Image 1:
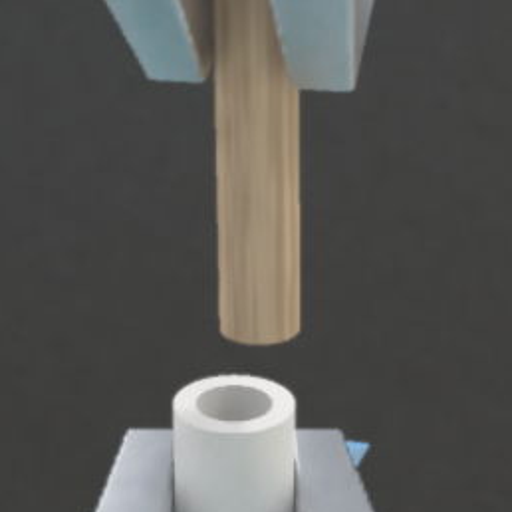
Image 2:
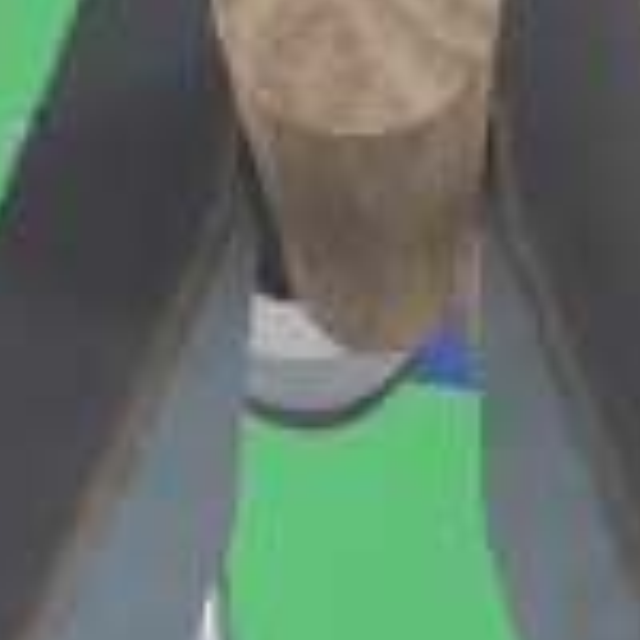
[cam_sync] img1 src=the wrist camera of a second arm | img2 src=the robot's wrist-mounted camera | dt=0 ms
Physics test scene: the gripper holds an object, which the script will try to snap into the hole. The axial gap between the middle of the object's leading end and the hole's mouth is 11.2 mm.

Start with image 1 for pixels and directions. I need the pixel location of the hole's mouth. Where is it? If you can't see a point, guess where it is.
(234, 402)

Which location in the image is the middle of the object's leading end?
(259, 327)

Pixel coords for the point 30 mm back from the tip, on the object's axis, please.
(256, 55)

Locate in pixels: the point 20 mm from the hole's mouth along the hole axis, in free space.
(234, 237)

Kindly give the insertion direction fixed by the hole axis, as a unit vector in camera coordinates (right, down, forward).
[0.00, 0.97, 0.24]

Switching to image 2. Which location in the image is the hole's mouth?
(301, 210)

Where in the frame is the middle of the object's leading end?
(380, 258)

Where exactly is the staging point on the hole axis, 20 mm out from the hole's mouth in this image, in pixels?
(295, 153)

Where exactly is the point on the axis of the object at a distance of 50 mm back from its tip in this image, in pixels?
(365, 89)

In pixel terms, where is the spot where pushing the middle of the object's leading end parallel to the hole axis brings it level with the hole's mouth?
(378, 285)

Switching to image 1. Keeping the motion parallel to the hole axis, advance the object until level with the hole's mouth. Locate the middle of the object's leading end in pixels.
(259, 422)

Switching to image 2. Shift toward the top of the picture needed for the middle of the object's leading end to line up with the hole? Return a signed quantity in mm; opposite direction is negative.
3.6

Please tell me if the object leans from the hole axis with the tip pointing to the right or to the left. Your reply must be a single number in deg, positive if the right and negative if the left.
1
